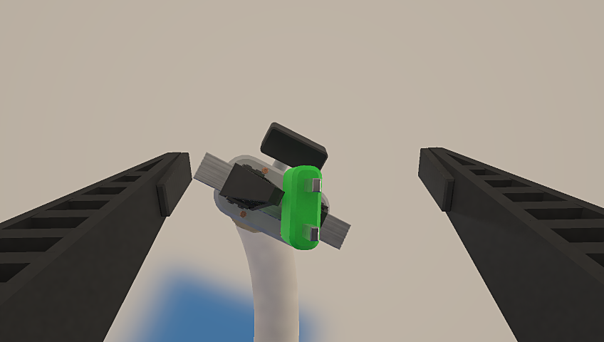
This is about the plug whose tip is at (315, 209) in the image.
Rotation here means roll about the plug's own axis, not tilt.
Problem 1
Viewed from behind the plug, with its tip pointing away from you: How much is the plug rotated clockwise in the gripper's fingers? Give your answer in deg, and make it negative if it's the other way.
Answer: 24
